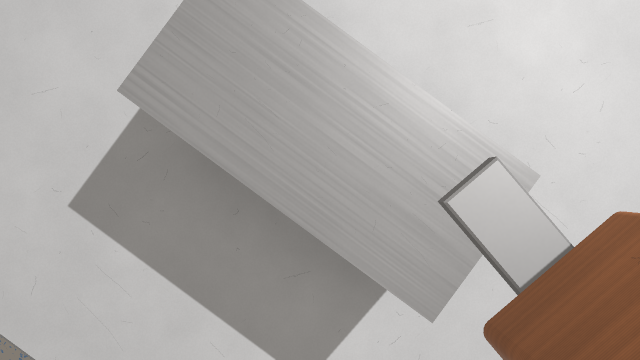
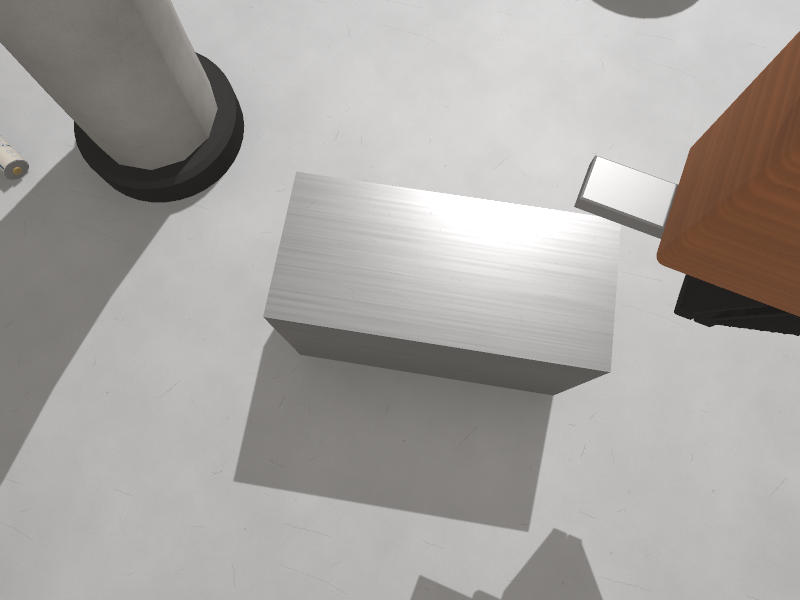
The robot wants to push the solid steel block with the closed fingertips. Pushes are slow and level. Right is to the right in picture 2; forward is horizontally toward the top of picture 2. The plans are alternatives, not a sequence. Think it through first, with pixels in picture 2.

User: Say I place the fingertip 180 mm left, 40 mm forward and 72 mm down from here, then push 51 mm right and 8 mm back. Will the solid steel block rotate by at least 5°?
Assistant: Center of mass: [439, 296]
Path: [230, 264] to [337, 280]
The line of the push goes through the center of mass.
That leaves almost no lever to turn it.
Answer: No.

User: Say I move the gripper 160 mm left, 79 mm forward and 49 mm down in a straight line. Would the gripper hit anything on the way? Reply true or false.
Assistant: Path of the gripper's tip: [694, 310] to [266, 168]
Height above the table: 113 mm to 64 mm
After 103 mm, a finger hits the solid steel block at [427, 214].
Answer: true
